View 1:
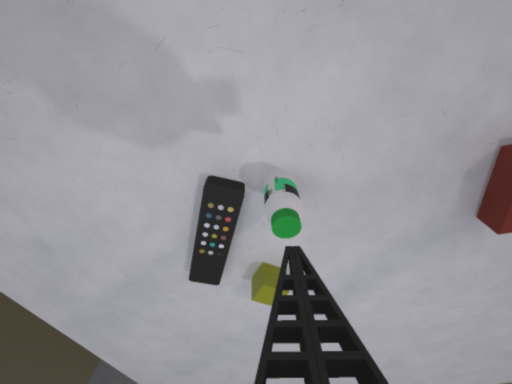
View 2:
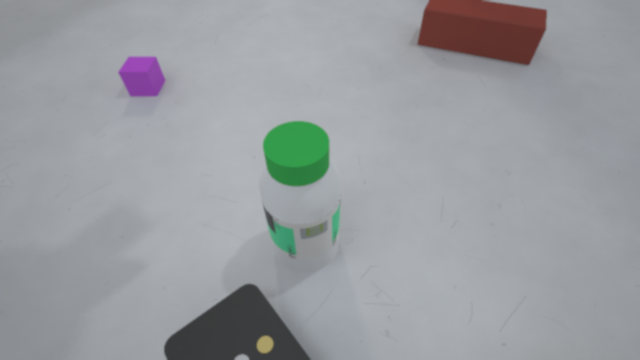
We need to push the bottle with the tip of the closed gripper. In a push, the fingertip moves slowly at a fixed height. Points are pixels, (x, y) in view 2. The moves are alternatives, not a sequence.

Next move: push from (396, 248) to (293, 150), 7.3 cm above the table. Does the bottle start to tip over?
Yes.

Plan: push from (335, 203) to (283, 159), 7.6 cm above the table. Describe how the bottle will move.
It starts to tip over.
